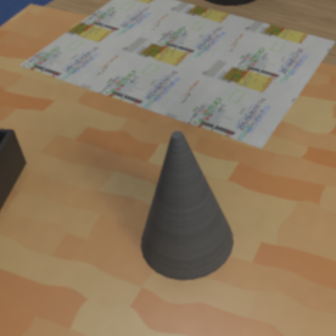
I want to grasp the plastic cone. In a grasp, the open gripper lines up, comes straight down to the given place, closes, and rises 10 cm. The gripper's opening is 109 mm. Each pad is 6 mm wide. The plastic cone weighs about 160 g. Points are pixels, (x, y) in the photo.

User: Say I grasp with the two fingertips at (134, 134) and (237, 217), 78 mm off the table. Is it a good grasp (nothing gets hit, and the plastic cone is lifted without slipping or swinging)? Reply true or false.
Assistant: true
